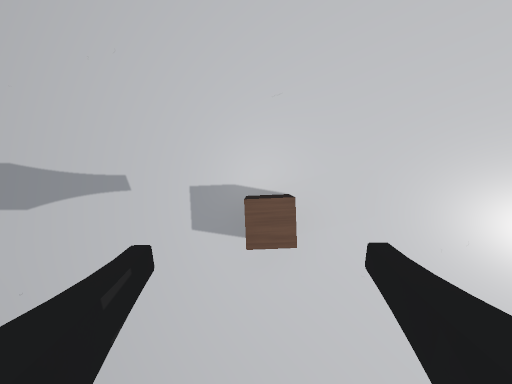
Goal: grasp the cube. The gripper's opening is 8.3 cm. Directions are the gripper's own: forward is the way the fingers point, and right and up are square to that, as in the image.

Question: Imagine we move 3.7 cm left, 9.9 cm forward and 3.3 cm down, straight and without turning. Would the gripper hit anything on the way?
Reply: Yes.

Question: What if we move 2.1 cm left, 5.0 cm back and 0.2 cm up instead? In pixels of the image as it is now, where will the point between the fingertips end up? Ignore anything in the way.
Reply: [161, 377]

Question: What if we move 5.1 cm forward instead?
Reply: [258, 207]
